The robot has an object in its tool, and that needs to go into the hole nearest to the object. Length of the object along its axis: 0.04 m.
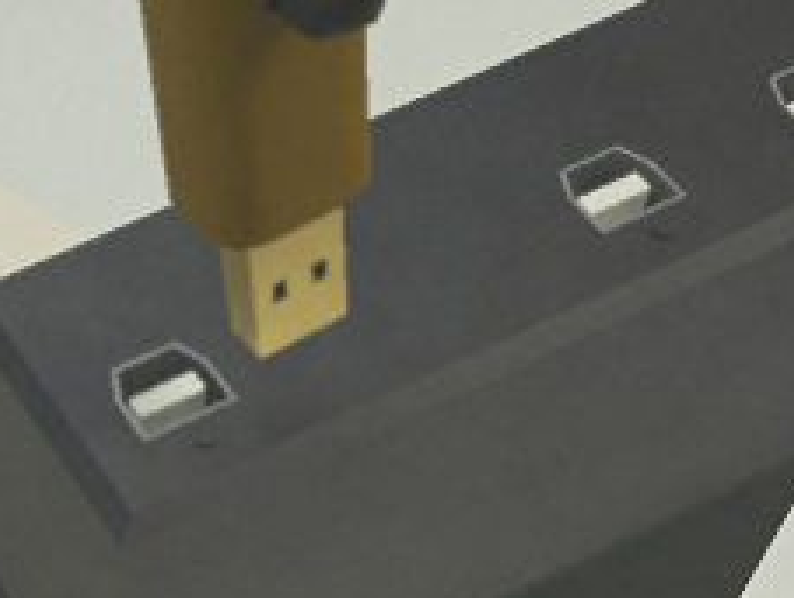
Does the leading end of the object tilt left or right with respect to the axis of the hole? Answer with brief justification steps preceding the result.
Leading end at (280, 314)
20 mm back along its center line: (259, 92)
If it were straight, that would be at (303, 106)
The difference has a component of 44.7 px left
At about 14.26 px/mm, that's 44.7 / 14.26 = 3.1 mm
Its back end leans asin(3.1 / 20) = 9° that way, so its leading end points right
Answer: Right

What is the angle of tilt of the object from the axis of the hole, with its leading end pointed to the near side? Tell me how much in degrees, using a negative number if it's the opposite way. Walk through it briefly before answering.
If it were straight, the object would be seen about 45° from end-on
It's seen about 50° from end-on
Its back end leans 50 - 45 = 5° to the far side, so its leading end points to the near side
Answer: 5

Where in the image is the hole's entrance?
(167, 387)

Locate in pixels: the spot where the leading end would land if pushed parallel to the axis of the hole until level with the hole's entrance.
(271, 389)
